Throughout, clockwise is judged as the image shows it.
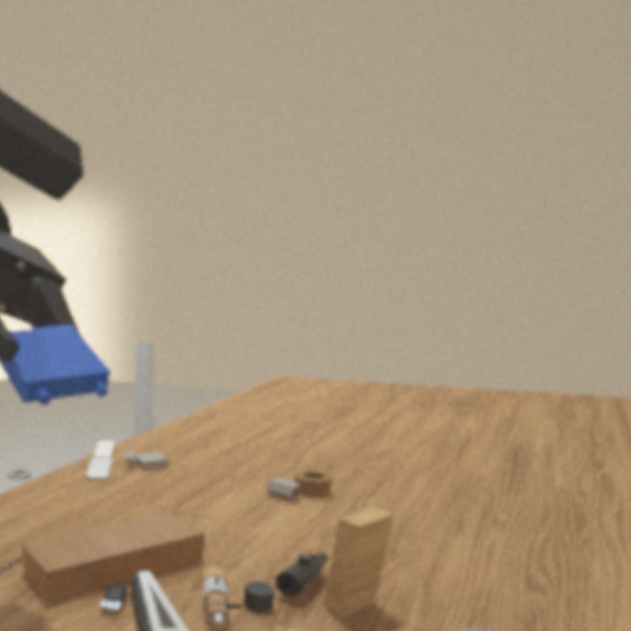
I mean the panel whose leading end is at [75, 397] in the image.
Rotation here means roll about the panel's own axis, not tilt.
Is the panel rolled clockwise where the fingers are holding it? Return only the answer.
no

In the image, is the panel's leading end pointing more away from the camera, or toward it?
toward
